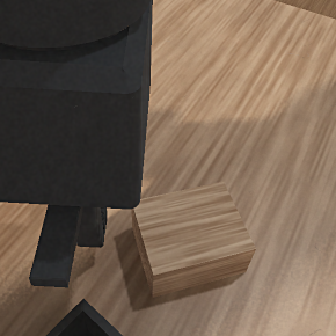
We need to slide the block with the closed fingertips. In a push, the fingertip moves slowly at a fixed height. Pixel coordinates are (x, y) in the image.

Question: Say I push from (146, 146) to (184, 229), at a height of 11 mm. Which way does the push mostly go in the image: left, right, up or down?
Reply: down

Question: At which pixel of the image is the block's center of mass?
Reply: (189, 237)

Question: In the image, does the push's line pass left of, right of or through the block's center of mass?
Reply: Through it

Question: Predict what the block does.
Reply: It slides along with almost no turn.
